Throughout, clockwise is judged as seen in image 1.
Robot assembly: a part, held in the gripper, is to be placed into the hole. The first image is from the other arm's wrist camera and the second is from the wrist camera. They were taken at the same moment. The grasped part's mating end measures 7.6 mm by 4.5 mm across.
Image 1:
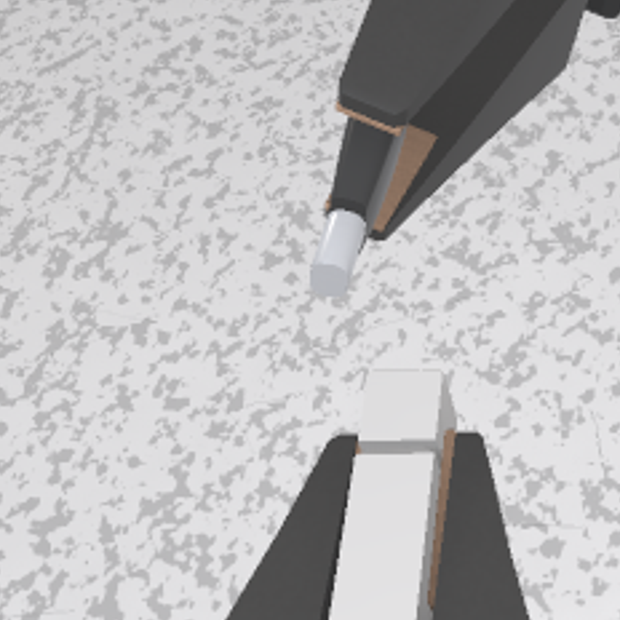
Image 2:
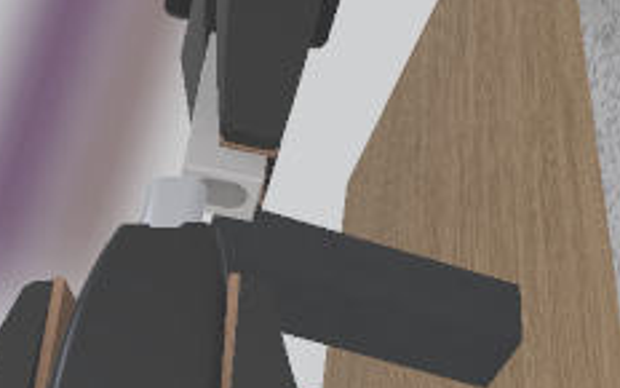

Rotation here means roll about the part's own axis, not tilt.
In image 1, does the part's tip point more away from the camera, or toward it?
toward

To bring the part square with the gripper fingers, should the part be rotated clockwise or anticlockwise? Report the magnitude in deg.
anticlockwise, 0.1 degrees
